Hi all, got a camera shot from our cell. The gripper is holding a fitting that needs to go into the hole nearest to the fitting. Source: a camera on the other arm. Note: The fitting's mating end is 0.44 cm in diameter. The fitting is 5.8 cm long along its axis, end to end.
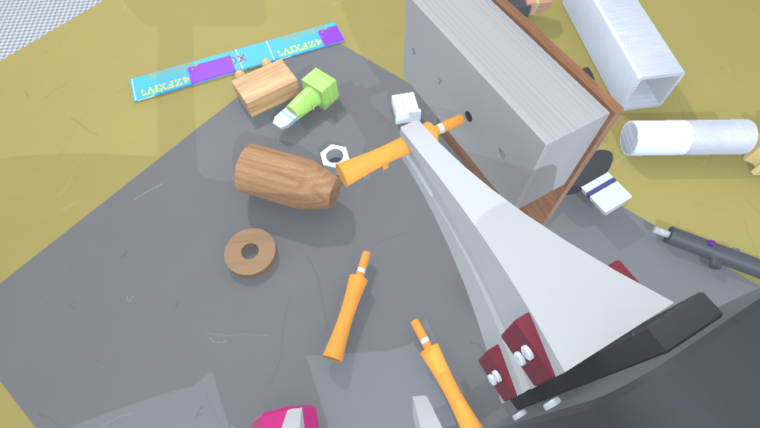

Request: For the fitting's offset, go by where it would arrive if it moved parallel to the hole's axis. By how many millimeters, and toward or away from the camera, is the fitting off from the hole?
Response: 3 mm away from the camera.

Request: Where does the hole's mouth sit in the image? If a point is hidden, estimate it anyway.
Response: (468, 116)

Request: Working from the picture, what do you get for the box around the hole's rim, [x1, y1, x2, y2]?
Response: [465, 110, 472, 122]

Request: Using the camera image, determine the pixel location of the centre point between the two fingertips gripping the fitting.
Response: (407, 135)

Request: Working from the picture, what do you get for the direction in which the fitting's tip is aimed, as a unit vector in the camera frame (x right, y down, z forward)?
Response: [0.87, -0.44, 0.24]

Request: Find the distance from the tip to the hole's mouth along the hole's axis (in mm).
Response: 2 mm

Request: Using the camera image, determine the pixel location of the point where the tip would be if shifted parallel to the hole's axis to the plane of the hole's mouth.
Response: (464, 117)

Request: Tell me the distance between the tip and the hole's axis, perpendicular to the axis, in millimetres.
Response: 3 mm
